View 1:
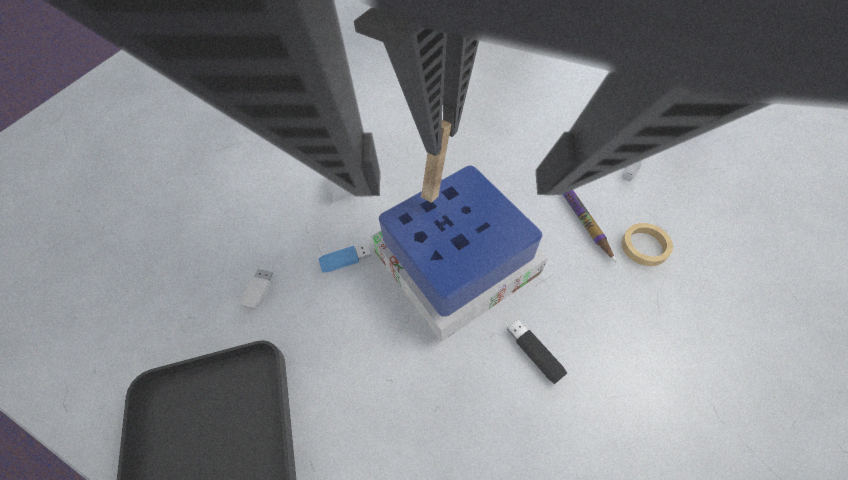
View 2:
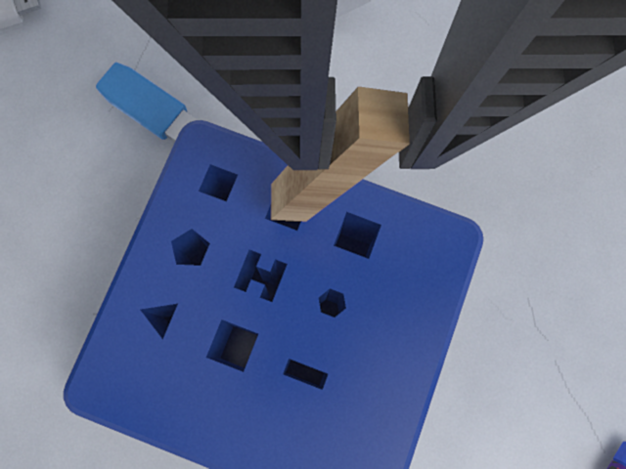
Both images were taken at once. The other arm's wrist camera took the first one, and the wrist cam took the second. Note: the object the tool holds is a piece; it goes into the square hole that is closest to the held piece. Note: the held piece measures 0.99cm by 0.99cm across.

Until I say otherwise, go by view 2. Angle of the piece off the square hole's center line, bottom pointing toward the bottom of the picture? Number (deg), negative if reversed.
+1
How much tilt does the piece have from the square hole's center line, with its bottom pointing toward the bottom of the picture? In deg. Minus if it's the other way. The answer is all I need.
+1
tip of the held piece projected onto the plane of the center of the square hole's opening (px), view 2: [289, 212]
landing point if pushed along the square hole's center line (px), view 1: [429, 205]
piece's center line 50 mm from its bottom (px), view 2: [356, 140]
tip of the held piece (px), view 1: [429, 196]
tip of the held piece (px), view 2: [288, 202]
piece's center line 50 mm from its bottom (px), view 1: [438, 140]
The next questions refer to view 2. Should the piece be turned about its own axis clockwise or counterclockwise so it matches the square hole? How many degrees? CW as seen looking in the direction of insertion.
clockwise, 22°
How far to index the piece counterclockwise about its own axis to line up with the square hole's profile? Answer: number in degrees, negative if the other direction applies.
-22
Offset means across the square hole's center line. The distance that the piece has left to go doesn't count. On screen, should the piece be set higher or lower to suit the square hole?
higher
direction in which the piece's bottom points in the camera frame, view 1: [-0.12, 0.73, 0.68]
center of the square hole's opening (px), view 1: [428, 205]
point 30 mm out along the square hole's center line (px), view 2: [284, 179]
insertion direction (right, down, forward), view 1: [0.04, 0.54, 0.84]
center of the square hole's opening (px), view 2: [287, 208]
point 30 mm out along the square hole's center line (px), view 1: [427, 181]
